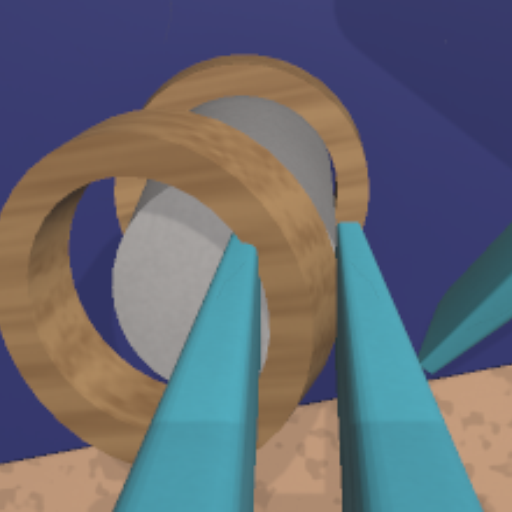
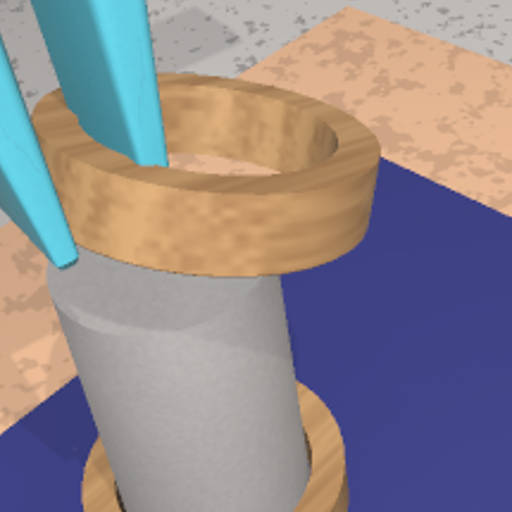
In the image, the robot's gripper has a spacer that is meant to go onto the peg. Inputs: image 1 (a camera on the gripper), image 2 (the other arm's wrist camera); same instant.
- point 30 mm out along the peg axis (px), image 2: (98, 3)
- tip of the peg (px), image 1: (227, 285)
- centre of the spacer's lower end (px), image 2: (202, 199)
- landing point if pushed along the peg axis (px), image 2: (213, 251)
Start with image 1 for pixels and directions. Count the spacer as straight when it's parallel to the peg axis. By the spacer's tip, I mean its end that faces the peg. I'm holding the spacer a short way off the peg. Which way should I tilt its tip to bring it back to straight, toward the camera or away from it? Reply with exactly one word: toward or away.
away
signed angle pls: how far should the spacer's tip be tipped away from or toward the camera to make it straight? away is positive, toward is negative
+11°
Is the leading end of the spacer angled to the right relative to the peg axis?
yes
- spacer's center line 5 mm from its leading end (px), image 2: (207, 153)
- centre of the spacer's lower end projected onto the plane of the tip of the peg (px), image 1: (186, 249)
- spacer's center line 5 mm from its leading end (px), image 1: (158, 292)
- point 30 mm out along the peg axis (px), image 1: (208, 405)
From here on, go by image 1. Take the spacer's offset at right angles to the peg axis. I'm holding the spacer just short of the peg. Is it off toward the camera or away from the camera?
It's off toward the camera.
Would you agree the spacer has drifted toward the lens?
Yes
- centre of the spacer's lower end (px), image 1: (180, 271)
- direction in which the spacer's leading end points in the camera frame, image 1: [0.35, -0.17, 0.92]
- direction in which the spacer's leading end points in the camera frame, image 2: [-0.14, 0.92, 0.36]
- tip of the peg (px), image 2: (160, 251)
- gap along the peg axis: 7.2 mm
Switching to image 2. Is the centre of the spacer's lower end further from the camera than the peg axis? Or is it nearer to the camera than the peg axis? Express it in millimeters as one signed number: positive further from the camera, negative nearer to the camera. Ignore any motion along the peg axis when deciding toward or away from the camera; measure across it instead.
-2.0
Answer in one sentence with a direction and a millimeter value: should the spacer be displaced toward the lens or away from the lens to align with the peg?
It should be displaced 2.0 mm away from the lens.
